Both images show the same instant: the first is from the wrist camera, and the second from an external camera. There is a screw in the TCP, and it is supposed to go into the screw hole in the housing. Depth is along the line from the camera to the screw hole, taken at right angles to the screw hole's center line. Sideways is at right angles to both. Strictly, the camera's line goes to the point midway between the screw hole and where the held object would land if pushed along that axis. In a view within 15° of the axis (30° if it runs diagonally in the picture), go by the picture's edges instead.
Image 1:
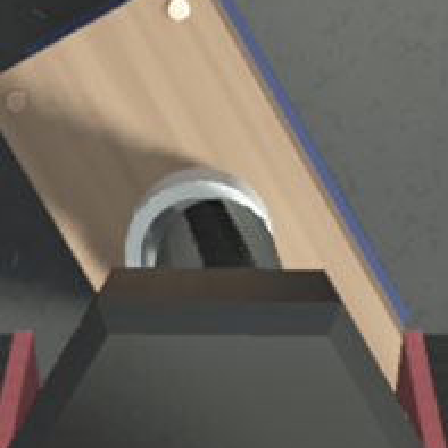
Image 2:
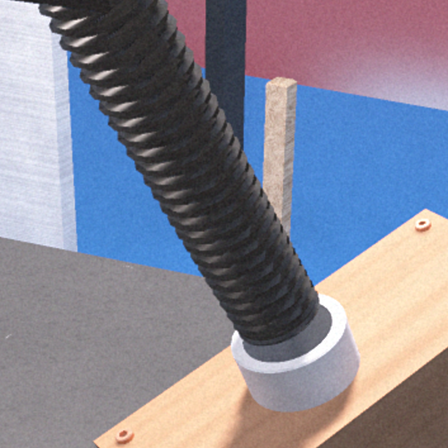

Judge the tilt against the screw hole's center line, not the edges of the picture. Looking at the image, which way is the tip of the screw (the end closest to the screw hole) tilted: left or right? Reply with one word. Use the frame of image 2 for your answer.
right

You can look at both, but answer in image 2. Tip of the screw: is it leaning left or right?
Right.

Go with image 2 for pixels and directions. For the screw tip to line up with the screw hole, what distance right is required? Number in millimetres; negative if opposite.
0.4

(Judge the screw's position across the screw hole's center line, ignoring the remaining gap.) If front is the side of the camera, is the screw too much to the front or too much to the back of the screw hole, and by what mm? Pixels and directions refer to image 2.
Too much to the back, 3.2 mm.
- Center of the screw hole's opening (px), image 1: x=199, y=255
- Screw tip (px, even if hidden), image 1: x=218, y=253
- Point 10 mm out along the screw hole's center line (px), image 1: x=198, y=272
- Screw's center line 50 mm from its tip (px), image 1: x=217, y=325
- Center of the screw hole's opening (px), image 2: x=287, y=330
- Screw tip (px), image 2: x=279, y=316
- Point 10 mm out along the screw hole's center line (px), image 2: x=272, y=294
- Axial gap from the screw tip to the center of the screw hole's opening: 1.9 mm
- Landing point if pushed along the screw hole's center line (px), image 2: x=282, y=323
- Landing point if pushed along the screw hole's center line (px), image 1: x=218, y=250

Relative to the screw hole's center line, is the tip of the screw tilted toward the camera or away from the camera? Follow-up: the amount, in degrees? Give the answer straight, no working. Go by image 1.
Away, 6°

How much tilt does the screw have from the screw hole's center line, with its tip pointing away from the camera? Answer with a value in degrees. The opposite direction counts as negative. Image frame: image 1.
6
